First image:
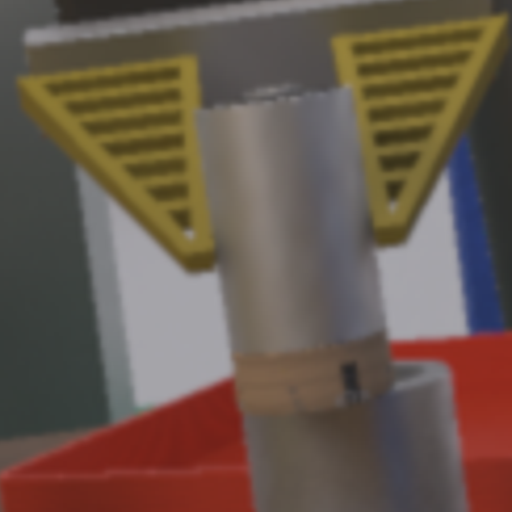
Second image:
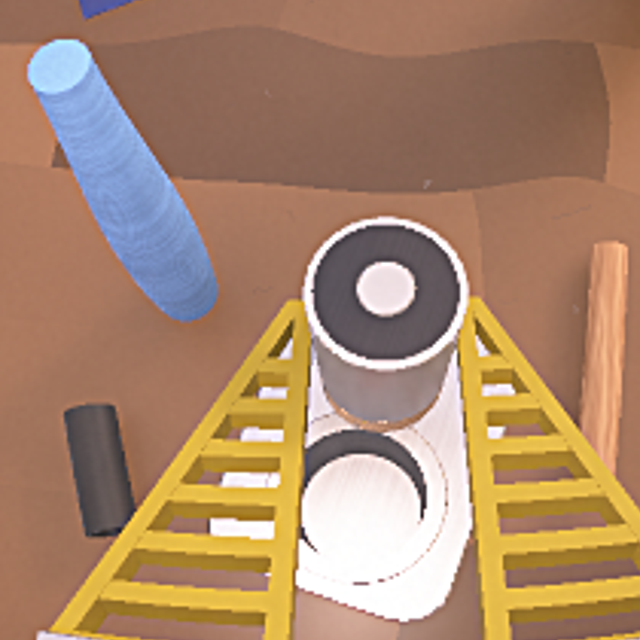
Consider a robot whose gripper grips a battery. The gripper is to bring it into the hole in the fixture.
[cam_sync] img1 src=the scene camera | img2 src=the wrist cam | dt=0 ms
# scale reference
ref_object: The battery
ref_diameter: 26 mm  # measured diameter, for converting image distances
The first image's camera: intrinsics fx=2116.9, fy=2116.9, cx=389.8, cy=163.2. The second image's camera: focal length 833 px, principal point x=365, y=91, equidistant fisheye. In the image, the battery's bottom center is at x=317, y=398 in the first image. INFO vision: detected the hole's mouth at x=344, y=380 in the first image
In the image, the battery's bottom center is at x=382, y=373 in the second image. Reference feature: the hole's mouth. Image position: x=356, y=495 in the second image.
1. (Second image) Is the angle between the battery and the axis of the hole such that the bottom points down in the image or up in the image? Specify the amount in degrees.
0°
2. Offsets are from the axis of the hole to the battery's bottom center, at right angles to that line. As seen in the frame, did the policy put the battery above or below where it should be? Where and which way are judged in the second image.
Above
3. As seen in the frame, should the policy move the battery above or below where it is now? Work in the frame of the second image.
Below
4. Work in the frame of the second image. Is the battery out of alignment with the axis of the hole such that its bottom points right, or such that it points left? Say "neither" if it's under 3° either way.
neither
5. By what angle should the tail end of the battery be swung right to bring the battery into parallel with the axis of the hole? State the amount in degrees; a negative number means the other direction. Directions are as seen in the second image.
-1
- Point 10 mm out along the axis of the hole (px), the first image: x=337, y=324
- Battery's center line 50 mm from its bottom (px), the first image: x=272, y=97
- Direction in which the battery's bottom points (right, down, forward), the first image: [0.15, 0.99, 0.06]
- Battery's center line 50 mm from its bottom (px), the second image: x=386, y=290
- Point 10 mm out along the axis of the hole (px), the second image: x=354, y=490
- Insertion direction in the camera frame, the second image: [0.02, 0.56, 0.83]
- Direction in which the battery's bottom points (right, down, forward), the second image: [0.01, 0.57, 0.82]
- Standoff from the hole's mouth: 1.6 mm
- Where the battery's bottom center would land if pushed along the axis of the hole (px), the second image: x=382, y=375
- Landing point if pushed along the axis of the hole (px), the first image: x=319, y=407
